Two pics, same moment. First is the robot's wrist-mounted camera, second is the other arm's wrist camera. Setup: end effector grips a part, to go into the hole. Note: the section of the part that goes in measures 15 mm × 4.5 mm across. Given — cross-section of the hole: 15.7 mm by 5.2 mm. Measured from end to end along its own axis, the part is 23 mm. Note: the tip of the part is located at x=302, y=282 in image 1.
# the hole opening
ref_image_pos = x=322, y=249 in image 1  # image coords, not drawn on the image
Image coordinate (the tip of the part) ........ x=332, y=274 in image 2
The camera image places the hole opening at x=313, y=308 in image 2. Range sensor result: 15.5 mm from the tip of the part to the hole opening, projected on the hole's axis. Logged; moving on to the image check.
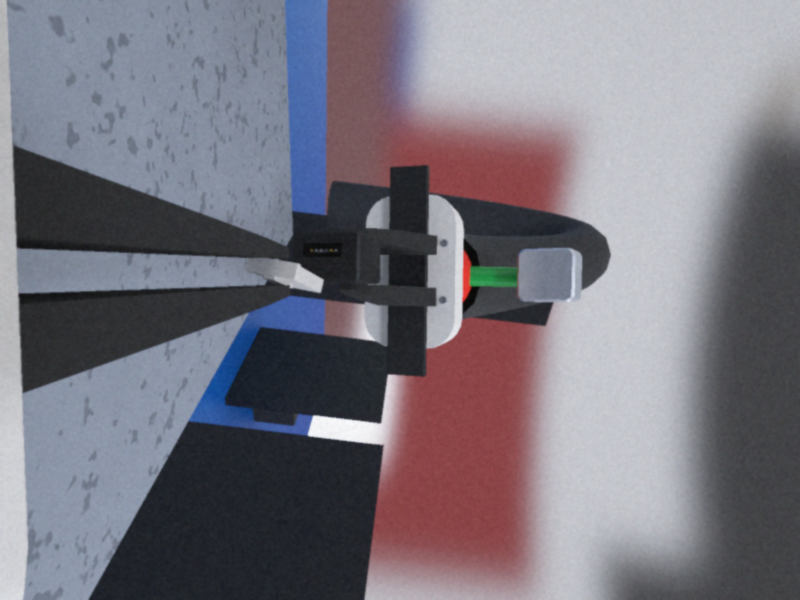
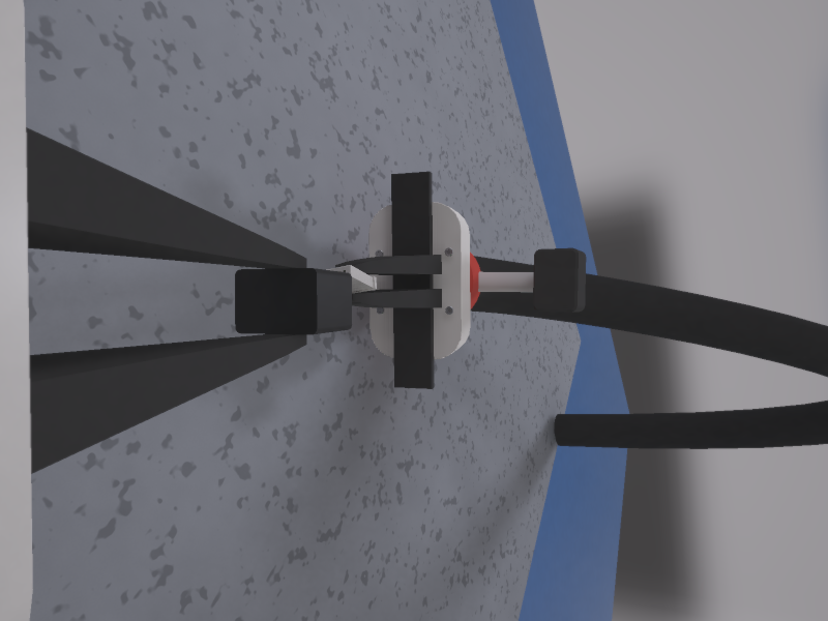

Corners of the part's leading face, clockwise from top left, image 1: x=284, y=273, x=323, y=280, x=320, y=292, x=281, y=285
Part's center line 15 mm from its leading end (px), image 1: x=283, y=273
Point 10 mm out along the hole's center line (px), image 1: x=310, y=247
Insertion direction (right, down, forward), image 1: [0.26, -0.01, 0.97]
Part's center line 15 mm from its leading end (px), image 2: x=349, y=282
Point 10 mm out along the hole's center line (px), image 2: x=326, y=308
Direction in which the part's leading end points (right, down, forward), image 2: [-0.31, -0.16, -0.94]
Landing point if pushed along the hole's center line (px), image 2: x=312, y=271
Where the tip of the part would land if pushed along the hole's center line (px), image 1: x=321, y=283
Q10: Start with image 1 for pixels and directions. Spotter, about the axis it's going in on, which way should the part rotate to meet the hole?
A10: Counterclockwise
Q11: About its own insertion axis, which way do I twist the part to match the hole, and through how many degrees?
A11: Counterclockwise, through 9 degrees.
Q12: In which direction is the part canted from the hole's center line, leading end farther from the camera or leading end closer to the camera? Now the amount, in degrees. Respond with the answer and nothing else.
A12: 1 deg farther
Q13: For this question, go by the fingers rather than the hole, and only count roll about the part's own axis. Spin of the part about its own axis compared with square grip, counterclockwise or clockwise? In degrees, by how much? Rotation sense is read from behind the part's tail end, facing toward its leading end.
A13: 9 deg clockwise
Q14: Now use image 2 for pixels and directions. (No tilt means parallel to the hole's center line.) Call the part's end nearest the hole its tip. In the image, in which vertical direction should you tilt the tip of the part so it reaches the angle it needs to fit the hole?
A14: Down
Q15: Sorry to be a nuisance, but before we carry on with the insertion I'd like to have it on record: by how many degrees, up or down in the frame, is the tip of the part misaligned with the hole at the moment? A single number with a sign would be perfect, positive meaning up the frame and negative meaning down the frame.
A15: +10°
